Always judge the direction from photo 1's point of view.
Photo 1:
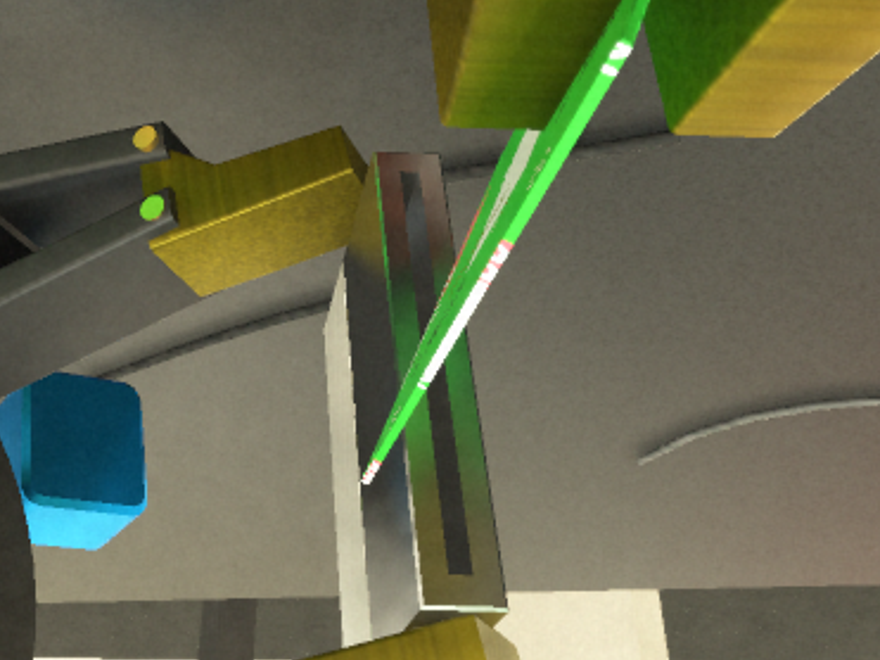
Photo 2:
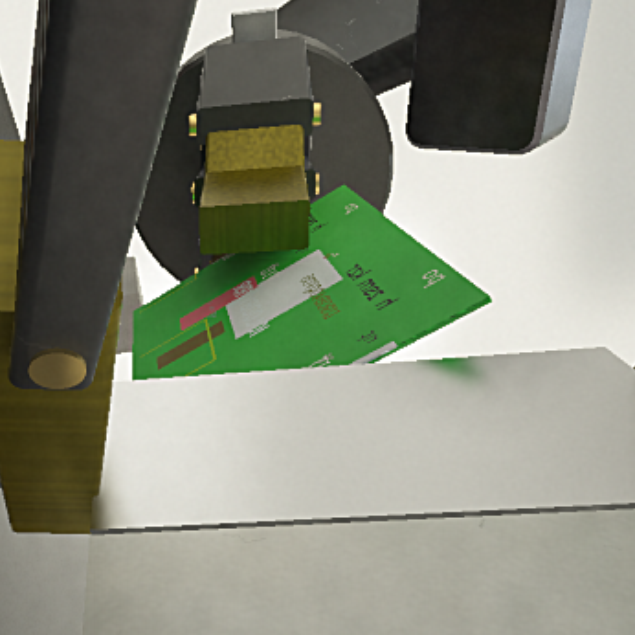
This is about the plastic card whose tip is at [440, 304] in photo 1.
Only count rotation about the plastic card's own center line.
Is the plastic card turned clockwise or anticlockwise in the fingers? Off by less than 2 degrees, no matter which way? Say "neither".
Clockwise
